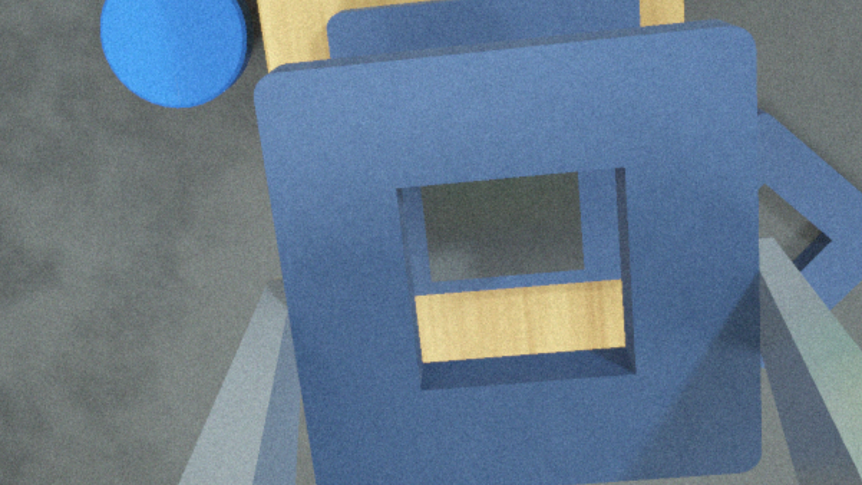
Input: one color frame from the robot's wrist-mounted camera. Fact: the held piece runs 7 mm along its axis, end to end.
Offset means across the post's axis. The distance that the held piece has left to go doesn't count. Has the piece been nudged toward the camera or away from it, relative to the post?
Away from it
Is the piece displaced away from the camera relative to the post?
Yes
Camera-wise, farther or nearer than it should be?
Farther
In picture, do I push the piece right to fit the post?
No
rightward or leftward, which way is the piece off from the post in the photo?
rightward
